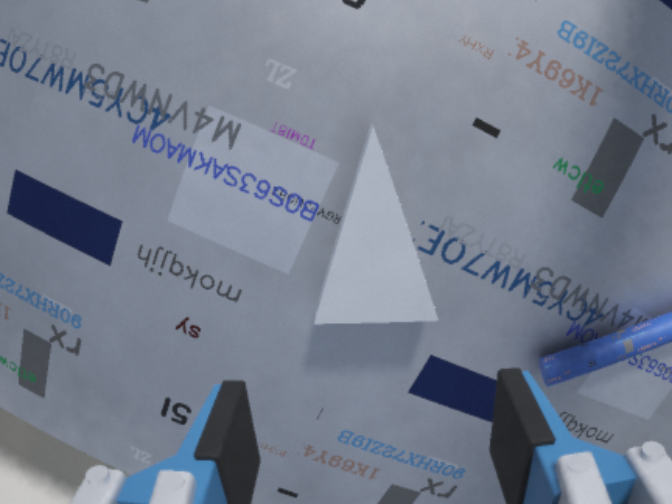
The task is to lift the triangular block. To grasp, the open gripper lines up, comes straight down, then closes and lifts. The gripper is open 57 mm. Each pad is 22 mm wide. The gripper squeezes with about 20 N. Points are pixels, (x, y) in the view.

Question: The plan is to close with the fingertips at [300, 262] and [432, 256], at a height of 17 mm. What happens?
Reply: It's held firmly, and lifts cleanly.
